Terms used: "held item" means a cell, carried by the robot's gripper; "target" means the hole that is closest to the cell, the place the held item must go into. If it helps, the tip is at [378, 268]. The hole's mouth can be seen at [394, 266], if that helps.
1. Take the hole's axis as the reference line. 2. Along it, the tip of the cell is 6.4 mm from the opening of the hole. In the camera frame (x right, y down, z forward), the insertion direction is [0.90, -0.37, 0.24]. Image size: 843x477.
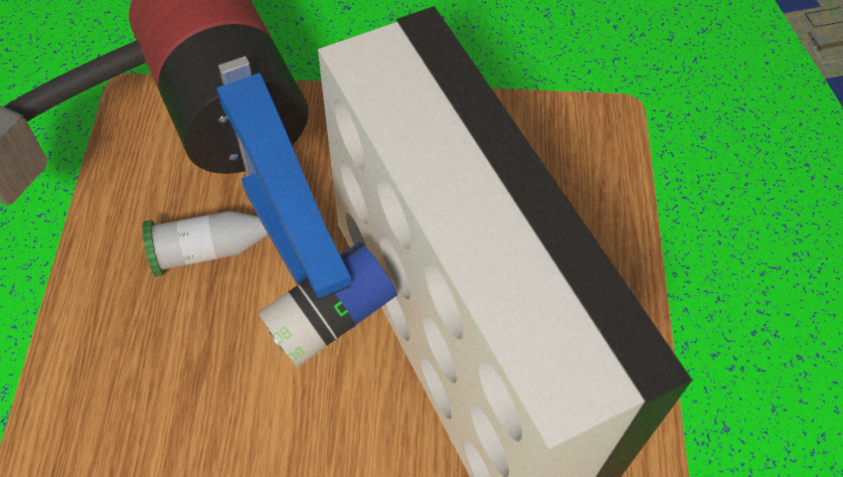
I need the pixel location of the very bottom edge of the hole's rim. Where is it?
[408, 299]
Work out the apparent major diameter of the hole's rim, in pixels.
71 px
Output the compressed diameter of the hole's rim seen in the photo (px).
14 px
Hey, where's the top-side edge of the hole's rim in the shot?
[380, 234]
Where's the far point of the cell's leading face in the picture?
[375, 269]
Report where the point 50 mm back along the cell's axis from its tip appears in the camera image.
[296, 326]
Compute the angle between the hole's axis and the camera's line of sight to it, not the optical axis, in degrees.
78°
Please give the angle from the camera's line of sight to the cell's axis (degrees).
84°
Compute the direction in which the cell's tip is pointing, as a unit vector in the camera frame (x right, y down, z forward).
[0.81, -0.57, 0.15]
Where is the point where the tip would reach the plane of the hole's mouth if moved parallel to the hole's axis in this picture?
[390, 263]
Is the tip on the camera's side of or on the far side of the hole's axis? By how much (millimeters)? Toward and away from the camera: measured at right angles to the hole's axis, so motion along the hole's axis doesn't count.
Can't tell exactly from this view: probably between 5.0 mm to the far side and 15.0 mm to the far side. A closer look or another angle would help.
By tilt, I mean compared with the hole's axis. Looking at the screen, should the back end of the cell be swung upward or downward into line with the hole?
upward
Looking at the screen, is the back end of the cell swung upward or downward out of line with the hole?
downward
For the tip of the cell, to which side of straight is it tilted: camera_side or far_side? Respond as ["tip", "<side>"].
["tip", "camera_side"]
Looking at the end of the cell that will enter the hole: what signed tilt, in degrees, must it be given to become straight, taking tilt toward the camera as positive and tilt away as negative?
-5°
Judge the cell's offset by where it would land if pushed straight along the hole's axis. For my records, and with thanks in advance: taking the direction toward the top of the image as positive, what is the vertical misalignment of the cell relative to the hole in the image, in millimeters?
+2.3 mm
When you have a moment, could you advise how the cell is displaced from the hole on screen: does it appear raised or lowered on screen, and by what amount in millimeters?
Raised, 2.3 mm
